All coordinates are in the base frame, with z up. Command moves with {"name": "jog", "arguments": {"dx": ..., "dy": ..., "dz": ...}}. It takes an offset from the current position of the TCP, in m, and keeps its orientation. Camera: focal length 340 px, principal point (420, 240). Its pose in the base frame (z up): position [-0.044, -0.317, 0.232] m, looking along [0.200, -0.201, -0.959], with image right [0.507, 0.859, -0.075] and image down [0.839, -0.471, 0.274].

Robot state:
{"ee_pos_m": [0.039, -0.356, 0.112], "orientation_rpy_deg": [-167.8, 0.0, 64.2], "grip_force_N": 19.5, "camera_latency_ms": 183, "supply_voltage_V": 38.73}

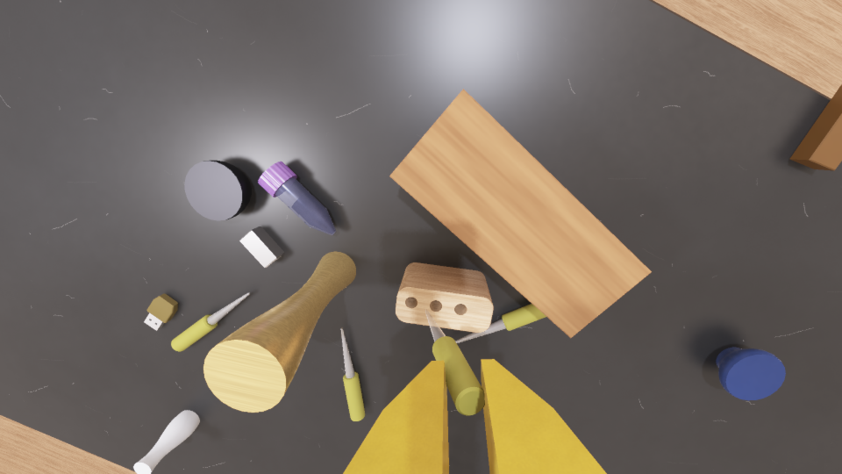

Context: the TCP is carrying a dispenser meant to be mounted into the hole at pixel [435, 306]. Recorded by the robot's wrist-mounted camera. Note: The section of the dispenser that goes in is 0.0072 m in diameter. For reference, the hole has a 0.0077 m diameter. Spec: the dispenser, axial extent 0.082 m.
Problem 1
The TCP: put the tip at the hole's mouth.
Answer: {"name": "jog", "arguments": {"dx": 0.002, "dy": 0.006, "dz": -0.004}}
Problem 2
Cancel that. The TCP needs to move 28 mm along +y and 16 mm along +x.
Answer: {"name": "jog", "arguments": {"dx": 0.016, "dy": 0.028, "dz": 0.000}}
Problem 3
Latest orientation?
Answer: [-167.8, 0.0, 64.2]
